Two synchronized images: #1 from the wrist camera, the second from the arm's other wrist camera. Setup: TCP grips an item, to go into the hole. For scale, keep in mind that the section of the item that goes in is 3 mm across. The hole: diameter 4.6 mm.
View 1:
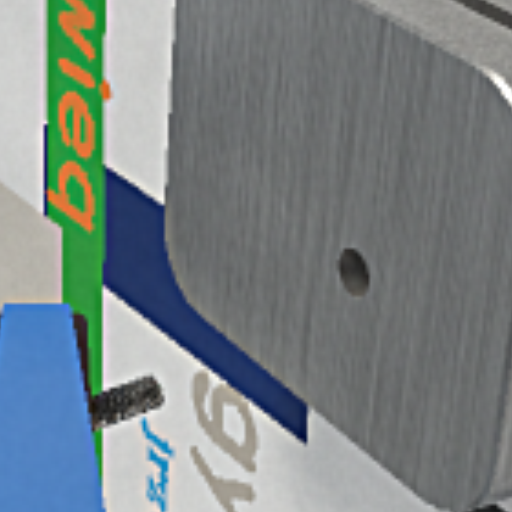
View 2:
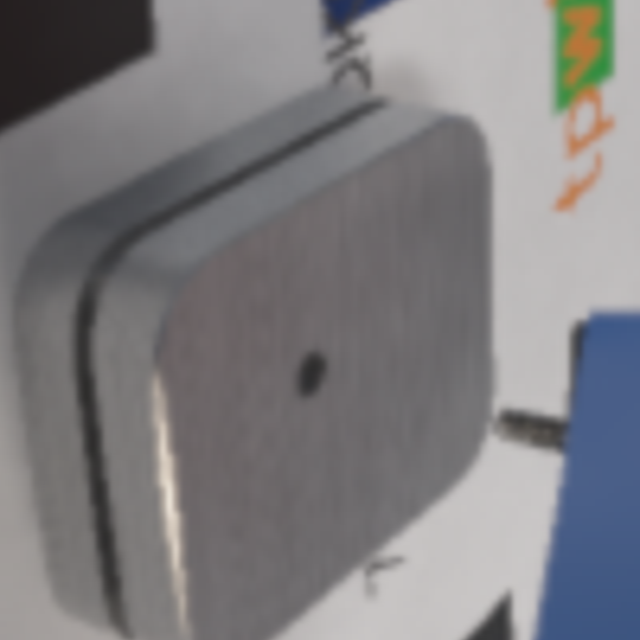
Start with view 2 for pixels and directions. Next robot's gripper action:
Swing the item's back end 4° down in the image and 3° farther from the camera, pivoting on its leading end. Move the item 5.6 mm farther from the camera. Then guide it straight in.
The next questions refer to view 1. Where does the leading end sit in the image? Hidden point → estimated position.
[155, 390]
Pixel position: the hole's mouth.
[353, 272]
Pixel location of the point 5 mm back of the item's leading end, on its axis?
[104, 409]
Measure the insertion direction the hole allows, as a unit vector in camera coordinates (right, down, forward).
[0.88, -0.21, 0.42]
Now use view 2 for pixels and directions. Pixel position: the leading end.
[502, 424]
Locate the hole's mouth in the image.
[311, 374]
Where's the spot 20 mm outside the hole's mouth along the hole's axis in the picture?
[497, 428]
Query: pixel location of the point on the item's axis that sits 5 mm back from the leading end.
[554, 434]
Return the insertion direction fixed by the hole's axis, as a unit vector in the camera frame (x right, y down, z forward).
[-0.88, -0.21, 0.42]
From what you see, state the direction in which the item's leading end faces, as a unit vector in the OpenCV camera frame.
[-0.88, -0.13, 0.46]
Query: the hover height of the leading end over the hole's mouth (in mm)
23.3 mm
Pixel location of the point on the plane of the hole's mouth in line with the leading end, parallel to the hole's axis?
[280, 359]
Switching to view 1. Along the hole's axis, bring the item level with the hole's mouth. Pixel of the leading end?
[379, 328]
